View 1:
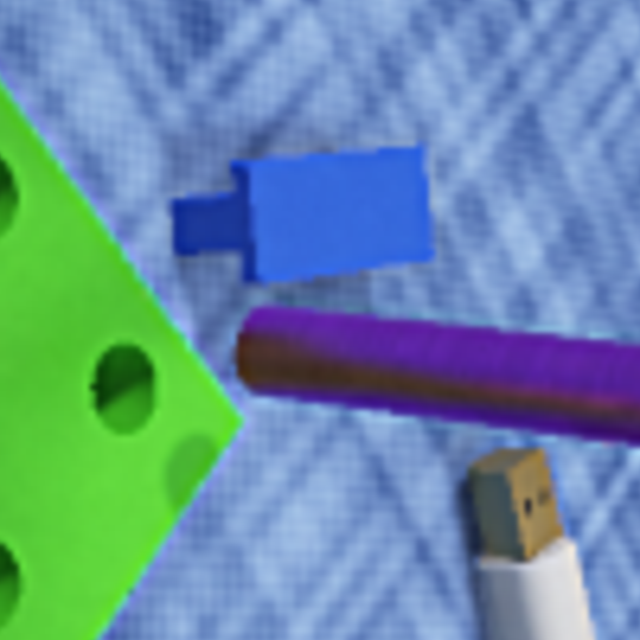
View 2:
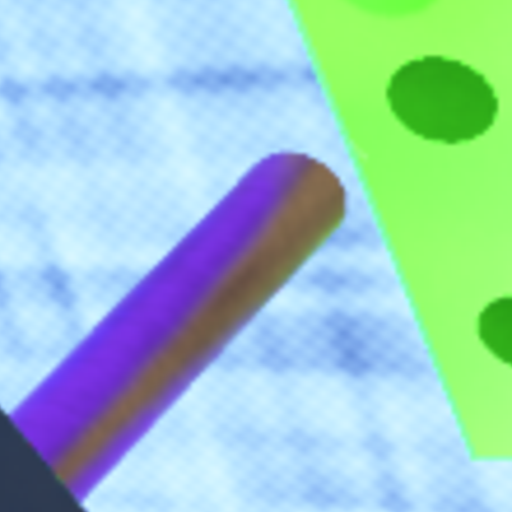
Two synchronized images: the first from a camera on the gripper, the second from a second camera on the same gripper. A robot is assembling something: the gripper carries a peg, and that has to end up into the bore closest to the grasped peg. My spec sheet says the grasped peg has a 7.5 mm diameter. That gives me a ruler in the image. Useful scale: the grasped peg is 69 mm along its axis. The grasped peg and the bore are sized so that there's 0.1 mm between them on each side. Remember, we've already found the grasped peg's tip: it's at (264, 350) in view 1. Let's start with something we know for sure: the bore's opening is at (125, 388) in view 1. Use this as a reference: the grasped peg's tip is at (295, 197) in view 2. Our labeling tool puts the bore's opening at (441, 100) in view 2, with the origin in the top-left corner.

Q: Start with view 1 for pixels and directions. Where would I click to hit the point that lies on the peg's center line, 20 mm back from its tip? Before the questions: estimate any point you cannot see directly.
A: (469, 374)
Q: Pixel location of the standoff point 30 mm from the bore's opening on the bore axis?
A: (404, 389)
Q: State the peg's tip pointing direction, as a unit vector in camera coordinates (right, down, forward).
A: [-0.70, -0.12, 0.70]
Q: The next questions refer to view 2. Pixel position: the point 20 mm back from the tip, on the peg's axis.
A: (157, 340)
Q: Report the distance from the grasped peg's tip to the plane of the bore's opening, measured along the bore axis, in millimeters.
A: 12.0
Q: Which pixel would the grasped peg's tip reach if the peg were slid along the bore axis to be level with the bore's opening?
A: (369, 100)
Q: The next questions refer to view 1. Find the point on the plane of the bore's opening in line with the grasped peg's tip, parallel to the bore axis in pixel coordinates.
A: (159, 351)
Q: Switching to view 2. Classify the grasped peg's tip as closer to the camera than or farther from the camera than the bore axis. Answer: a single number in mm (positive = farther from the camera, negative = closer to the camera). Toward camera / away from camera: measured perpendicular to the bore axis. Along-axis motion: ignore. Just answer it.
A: +3.2
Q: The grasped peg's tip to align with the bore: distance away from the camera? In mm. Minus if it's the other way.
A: -3.2
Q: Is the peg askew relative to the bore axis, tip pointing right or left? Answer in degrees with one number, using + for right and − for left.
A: +4
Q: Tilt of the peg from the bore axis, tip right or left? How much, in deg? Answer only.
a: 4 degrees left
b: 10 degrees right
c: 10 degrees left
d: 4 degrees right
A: d
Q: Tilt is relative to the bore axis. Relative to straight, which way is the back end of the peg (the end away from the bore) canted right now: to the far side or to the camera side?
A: Camera side
